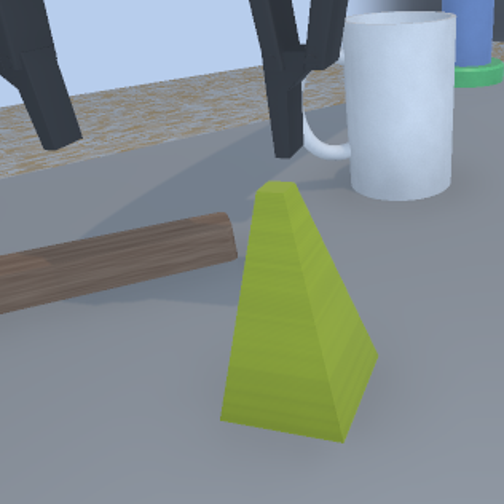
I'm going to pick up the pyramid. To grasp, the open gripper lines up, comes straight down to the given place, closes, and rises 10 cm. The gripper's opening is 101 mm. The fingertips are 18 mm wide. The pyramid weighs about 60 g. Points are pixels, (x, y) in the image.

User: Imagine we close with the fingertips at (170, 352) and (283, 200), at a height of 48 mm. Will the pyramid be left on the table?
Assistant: Yes.
